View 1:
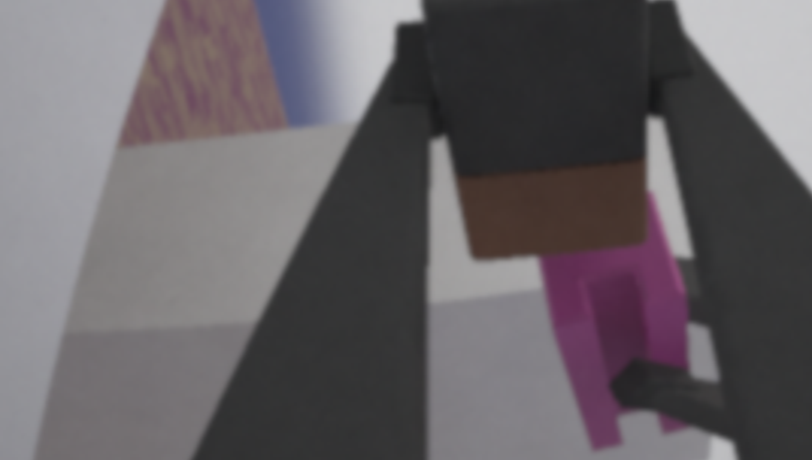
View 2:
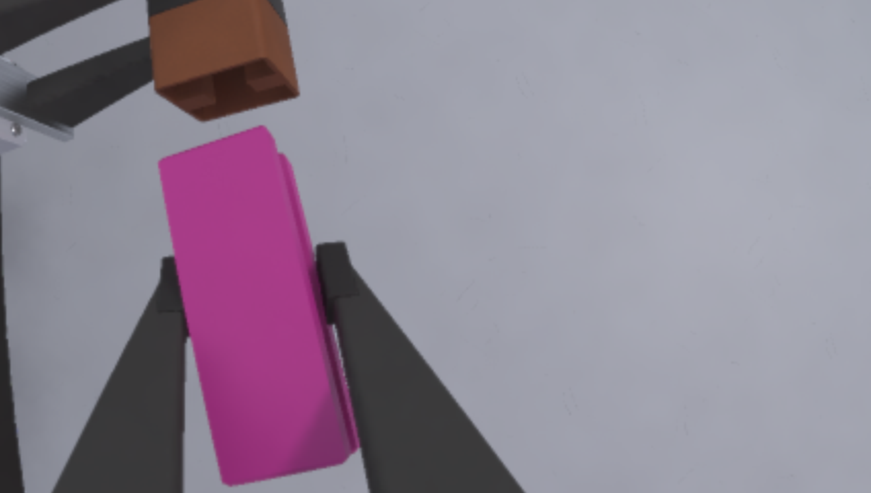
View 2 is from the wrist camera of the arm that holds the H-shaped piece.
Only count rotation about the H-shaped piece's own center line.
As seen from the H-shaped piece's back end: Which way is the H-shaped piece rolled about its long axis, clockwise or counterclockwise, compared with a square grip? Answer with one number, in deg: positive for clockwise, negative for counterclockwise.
-15
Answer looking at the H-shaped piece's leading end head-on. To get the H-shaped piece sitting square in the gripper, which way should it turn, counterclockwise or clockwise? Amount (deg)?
counterclockwise, 15 deg
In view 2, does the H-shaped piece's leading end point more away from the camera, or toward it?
away
